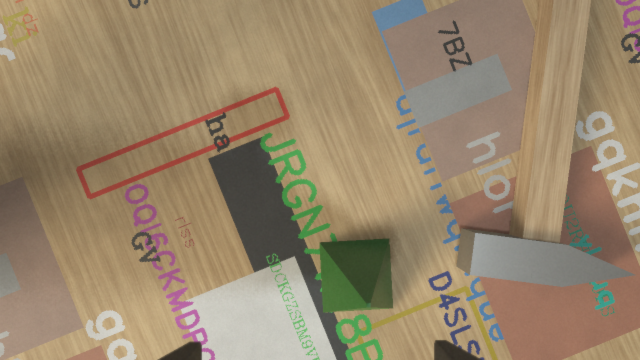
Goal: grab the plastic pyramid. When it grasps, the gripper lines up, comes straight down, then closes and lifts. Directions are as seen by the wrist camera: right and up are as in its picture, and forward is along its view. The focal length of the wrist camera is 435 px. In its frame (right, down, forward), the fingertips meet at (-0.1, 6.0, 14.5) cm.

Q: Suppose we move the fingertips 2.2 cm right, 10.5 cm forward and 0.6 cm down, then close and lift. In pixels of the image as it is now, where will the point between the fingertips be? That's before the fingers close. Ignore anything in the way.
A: (357, 294)

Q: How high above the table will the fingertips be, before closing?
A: 4.2 cm

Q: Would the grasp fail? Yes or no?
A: No

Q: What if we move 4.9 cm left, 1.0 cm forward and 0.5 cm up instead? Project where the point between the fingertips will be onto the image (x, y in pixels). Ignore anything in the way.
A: (181, 334)

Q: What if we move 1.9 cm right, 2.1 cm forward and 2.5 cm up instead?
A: (369, 270)

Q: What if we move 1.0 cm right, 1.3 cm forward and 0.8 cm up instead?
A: (346, 323)

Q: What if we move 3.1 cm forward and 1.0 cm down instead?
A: (318, 353)
